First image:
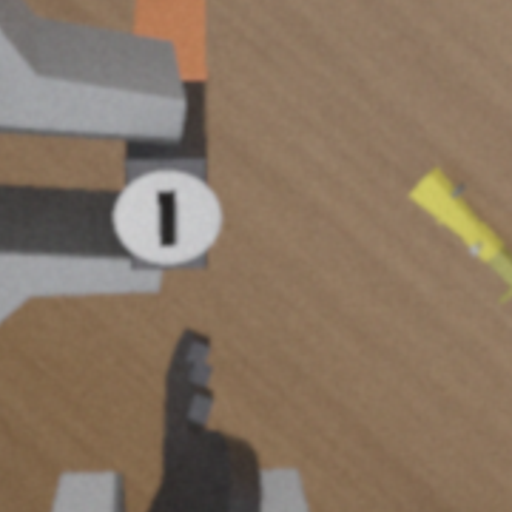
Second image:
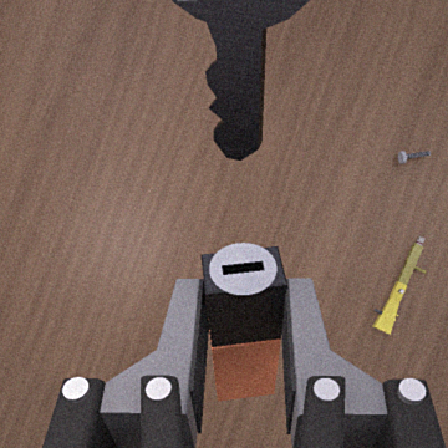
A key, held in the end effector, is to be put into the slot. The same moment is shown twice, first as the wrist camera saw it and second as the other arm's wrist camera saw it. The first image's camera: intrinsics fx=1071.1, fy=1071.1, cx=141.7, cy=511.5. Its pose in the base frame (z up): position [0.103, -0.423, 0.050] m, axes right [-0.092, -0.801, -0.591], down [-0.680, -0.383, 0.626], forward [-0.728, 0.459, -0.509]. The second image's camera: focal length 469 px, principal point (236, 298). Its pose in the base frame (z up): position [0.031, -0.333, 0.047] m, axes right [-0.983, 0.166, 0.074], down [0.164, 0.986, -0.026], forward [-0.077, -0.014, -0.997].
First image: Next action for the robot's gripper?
Twist the key 27° anticlockwise, as seen from its back end. Move the key 3.0 mm to the left and 0.9 mm away from the viewer. Then push it straight in.

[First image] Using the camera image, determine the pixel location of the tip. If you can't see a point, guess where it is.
(189, 338)

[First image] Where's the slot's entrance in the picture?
(167, 218)

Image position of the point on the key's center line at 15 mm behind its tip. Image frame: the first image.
(188, 422)

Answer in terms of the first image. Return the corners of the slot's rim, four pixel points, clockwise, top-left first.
(156, 190), (176, 189), (178, 246), (159, 246)

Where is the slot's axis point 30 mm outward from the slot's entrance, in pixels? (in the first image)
(164, 357)

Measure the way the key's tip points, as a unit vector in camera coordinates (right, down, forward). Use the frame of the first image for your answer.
[0.04, -0.75, 0.66]

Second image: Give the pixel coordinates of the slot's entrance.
(243, 268)

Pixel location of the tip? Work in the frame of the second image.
(235, 155)

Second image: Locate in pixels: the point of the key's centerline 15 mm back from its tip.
(234, 71)

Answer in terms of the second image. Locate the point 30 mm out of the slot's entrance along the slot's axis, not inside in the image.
(242, 153)

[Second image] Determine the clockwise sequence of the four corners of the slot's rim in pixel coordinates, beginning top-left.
(221, 265), (262, 260), (264, 270), (222, 275)

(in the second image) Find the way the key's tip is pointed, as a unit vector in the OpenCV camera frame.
[0.01, 0.58, 0.82]

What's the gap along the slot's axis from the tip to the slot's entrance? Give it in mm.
27.4 mm

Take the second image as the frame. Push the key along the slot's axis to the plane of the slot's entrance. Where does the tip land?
(237, 257)

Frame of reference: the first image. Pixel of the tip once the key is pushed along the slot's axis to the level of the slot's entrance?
(189, 213)

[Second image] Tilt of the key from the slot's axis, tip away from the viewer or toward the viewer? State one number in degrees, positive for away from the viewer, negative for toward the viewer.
1

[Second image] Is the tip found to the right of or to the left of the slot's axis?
Left

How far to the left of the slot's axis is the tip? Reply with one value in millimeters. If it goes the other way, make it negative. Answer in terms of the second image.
1.2
